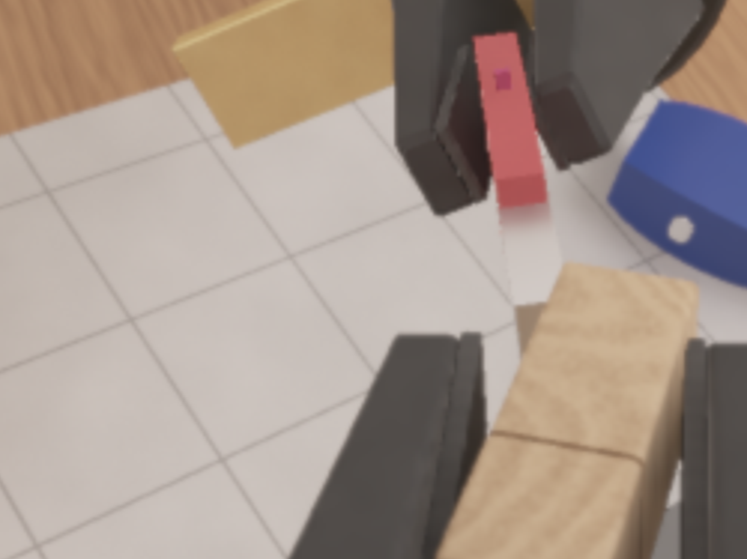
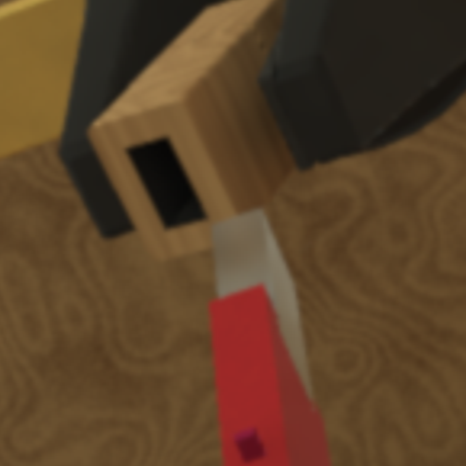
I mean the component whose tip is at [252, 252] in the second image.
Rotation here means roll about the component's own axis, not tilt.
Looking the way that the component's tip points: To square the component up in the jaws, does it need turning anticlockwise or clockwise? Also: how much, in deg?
19° clockwise
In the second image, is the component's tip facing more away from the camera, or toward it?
Away
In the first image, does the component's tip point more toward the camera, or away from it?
Toward
